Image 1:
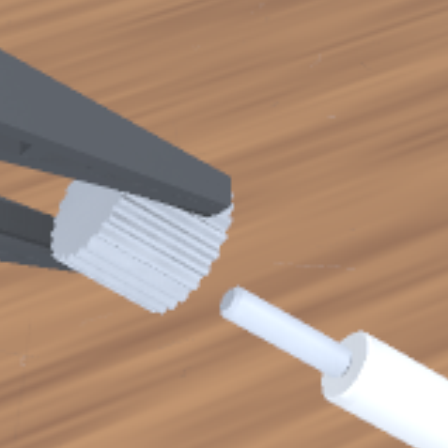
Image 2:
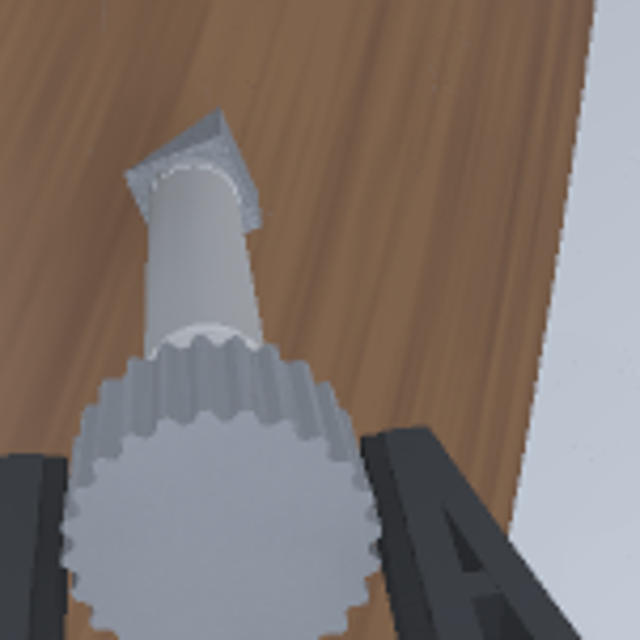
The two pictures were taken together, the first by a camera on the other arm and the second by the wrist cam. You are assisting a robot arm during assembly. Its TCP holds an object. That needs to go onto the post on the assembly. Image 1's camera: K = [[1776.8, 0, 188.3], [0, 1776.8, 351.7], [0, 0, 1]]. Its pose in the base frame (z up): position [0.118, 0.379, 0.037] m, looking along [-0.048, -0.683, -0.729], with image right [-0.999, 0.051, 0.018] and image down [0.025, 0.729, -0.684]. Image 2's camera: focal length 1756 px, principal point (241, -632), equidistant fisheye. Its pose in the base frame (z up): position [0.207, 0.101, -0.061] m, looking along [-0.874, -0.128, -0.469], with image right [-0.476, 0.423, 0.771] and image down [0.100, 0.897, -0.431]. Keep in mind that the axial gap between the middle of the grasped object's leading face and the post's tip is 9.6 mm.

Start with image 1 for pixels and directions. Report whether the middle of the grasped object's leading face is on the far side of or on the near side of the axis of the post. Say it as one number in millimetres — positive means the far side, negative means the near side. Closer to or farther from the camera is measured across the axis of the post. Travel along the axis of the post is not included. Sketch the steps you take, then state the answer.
Image 1: leading end at (188, 247), post at (227, 299)
Image 2: leading end at (214, 461), post at (214, 471)
Let g be the gap along the axis, d the offset away from image 1's camera, and s the offset downward in image 1
s ≈ -4.3 mm
In image 1 it looks 9.8 mm out along the axis: 0.9 g + 0.43 d = 9.8
In image 2 it looks 0.1 mm across the axis (right is positive): -0.84 d - 0.55 s = 0.1
Solving: g = 9.6 mm, d = 2.7 mm
Answer: 2.7

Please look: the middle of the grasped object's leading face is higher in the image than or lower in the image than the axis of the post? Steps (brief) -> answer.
Leading end at (188, 247), post at (227, 299)
Gap along the axis ≈ 9.6 mm
Pushed straight on, it lands at (234, 273)
Its miss has a component of 25.8 px toward the top of the picture
Scale that way ≈ 6.03 px/mm
Offset = 25.8 / 6.03 = 4.3 mm
Answer: Higher

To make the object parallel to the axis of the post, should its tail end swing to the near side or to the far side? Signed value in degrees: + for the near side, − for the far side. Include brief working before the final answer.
Leading end at (188, 247)
10 mm back along its center line: (139, 219)
If it were straight, that would be at (139, 219)
The difference has a component of 0.1 px to the far side
At about 2.28 px/mm, that's 0.1 / 2.28 = 0.0 mm
Its tail end leans asin(0.0 / 10) = 0° that way
Answer: 0
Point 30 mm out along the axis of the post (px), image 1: (78, 216)
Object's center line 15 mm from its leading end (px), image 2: (220, 528)
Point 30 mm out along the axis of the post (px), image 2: (225, 612)
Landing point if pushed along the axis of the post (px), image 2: (211, 423)
